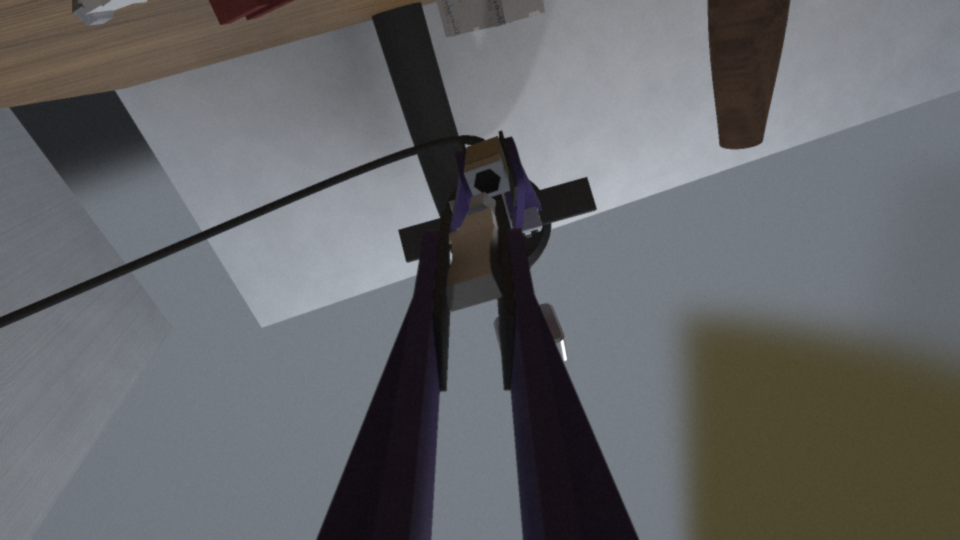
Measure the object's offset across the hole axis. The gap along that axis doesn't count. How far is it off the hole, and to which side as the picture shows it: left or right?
1.5 mm to the left
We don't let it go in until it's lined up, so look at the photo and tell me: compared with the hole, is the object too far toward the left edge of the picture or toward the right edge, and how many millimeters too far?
Toward the left edge, 1.5 mm
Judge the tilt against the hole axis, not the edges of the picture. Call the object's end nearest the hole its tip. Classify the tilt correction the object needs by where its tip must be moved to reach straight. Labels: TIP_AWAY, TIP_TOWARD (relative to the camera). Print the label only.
TIP_TOWARD
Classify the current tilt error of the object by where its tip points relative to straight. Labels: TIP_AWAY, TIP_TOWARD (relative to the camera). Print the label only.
TIP_AWAY
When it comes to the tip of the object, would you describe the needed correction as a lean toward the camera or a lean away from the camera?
Toward
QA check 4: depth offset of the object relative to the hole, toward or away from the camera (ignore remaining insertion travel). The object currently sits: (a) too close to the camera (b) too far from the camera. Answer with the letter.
a
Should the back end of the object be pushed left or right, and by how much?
Right, 3°
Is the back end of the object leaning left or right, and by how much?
Left, 3°
